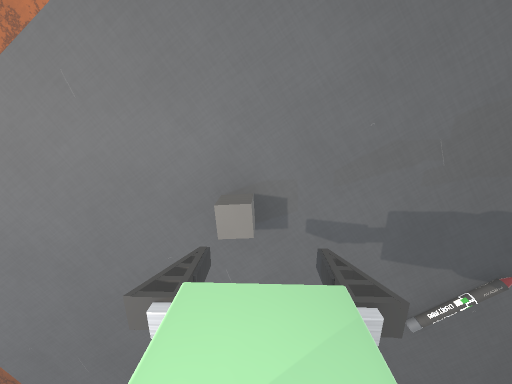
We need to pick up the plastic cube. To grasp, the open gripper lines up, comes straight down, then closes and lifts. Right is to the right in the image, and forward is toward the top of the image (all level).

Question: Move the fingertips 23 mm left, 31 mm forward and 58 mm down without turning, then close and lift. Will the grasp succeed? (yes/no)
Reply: no

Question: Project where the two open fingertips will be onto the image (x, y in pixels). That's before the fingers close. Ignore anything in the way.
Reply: (197, 185) and (274, 185)

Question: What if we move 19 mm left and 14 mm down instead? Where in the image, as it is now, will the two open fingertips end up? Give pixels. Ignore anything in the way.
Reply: (188, 243) and (283, 245)

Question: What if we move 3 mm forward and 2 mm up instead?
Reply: (209, 253) and (317, 255)

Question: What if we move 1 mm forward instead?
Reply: (210, 254) and (316, 256)

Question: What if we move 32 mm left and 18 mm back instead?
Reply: (163, 279) and (263, 282)

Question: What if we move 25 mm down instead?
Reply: (218, 237) and (308, 238)

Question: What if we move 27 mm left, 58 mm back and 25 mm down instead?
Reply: (189, 301) and (270, 303)

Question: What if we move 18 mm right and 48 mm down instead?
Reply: (245, 224) and (324, 225)

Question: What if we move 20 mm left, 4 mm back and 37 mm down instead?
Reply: (197, 233) and (278, 234)
